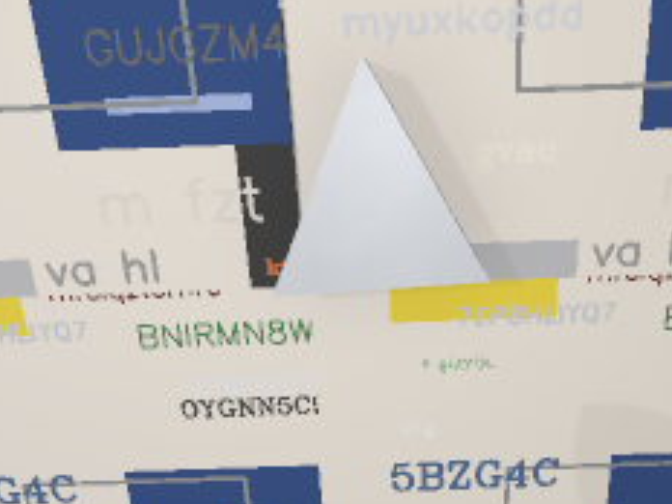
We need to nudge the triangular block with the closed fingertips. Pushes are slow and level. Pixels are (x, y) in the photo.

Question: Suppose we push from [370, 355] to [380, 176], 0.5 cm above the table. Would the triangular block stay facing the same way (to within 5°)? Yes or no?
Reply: Yes
